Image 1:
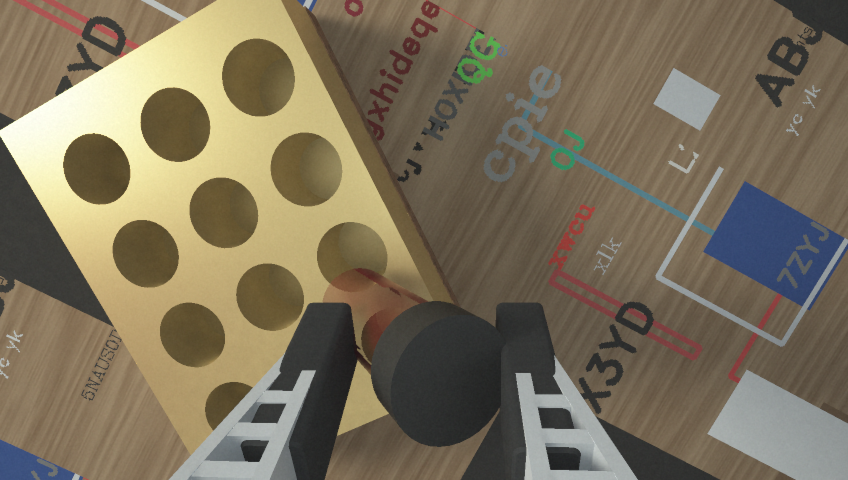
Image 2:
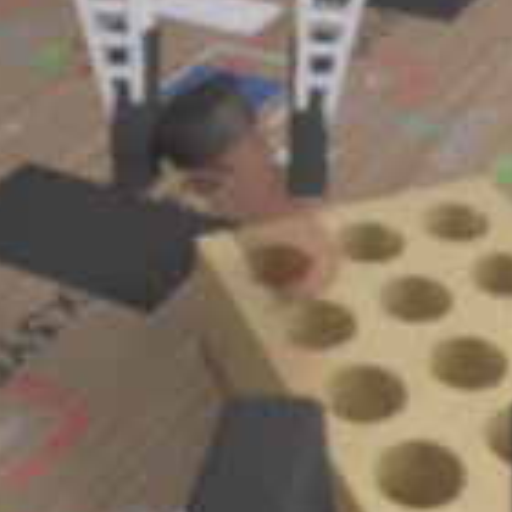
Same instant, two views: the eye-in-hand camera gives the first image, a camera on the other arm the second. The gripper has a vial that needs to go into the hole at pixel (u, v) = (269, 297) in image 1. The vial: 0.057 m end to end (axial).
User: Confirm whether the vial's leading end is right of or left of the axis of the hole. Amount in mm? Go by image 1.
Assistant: 27.5 mm right

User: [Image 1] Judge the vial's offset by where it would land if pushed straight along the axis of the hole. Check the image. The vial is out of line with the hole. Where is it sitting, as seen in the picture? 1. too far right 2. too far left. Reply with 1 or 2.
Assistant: 1

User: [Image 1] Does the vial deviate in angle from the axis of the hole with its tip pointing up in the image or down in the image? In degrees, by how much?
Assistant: 1° down

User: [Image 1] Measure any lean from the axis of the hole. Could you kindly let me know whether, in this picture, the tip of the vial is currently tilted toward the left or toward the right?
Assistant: The tip is tilted toward the left.

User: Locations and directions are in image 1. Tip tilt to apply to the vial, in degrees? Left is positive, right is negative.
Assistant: -30°
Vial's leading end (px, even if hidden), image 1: (356, 302)
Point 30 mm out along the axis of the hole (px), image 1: (220, 332)
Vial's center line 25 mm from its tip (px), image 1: (389, 328)
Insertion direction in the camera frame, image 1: [0.08, -0.16, 0.98]
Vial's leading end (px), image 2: (310, 278)
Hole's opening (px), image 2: (414, 298)
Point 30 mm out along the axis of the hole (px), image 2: (422, 202)
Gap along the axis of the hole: 5.6 mm
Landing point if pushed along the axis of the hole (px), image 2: (310, 295)
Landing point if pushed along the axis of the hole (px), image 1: (360, 297)

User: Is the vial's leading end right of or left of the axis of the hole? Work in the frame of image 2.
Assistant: Left

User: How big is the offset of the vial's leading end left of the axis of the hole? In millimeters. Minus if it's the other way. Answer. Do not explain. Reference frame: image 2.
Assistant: +27.5

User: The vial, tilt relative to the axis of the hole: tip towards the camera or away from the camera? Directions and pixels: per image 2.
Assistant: Away

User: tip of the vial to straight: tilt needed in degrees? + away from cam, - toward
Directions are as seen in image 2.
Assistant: -2°
